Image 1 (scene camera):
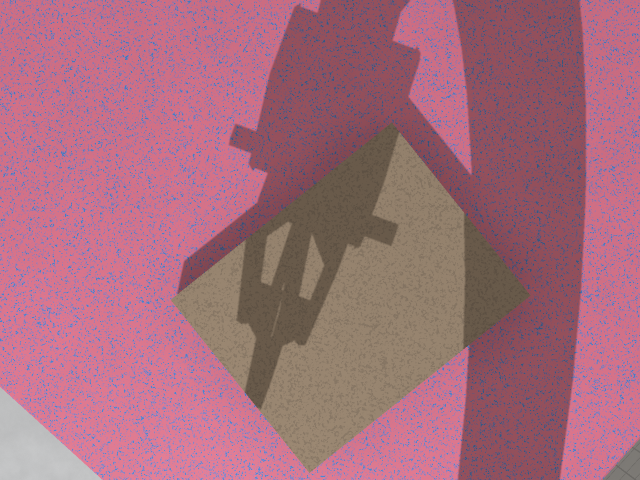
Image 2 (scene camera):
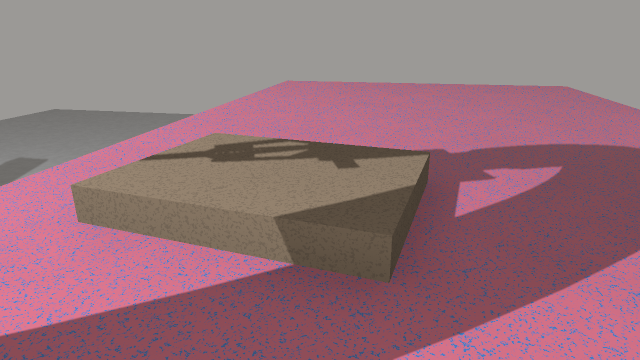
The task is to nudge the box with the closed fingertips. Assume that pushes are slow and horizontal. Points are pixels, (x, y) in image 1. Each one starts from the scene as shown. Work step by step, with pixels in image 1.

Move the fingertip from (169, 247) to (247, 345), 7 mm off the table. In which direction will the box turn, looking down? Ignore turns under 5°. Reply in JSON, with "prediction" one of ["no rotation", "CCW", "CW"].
Center of mass: (350, 296)
Looking along the push, its line passes 87 mm right of the center of mass.
Pushing on the right turns it counterclockwise.
Answer: {"prediction": "CCW"}

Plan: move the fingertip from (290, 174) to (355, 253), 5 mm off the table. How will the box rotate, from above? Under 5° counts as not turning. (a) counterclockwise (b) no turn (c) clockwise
Center of mass: (350, 296)
Looking along the push, its line passes 26 mm left of the center of mass.
Pushing on the left turns it clockwise.
Answer: c

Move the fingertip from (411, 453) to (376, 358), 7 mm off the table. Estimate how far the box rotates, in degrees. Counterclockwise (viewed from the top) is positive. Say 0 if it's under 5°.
Center of mass: (350, 296)
Looking along the push, its line passes 3 mm right of the center of mass.
That leaves almost no lever to turn it.
Answer: 0

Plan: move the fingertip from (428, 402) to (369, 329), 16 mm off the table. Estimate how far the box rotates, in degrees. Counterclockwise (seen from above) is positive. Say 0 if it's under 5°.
Center of mass: (350, 296)
Looking along the push, its line passes 4 mm left of the center of mass.
That leaves almost no lever to turn it.
Answer: 0

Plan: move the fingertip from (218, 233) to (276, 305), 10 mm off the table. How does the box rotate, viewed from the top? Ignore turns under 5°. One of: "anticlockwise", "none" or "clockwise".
Center of mass: (350, 296)
Looking along the push, its line passes 50 mm right of the center of mass.
Pushing on the right turns it counterclockwise.
Answer: anticlockwise

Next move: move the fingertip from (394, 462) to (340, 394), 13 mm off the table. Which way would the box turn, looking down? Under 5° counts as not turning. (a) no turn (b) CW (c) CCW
Center of mass: (350, 296)
Looking along the push, its line passes 54 mm left of the center of mass.
Pushing on the left turns it clockwise.
Answer: b

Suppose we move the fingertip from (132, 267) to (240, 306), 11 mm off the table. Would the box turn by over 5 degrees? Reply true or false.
Center of mass: (350, 296)
Looking along the push, its line passes 36 mm right of the center of mass.
Pushing on the right turns it counterclockwise.
Answer: true

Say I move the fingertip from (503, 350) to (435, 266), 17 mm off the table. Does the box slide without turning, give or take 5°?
Center of mass: (350, 296)
Looking along the push, its line passes 67 mm right of the center of mass.
Pushing on the right turns it counterclockwise.
Answer: No.
